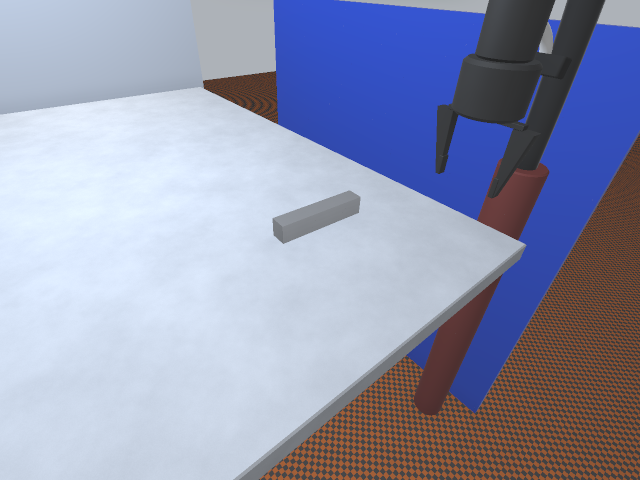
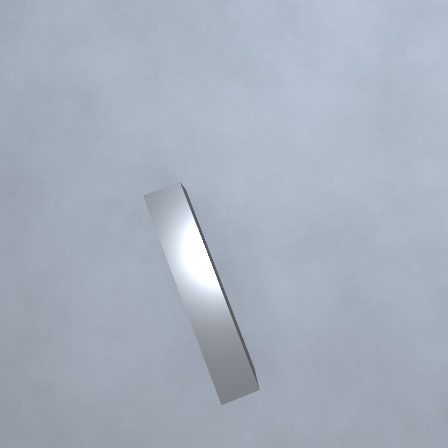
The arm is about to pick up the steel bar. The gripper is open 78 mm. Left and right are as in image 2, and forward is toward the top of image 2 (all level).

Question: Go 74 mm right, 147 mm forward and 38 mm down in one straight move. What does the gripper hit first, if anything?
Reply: Nothing
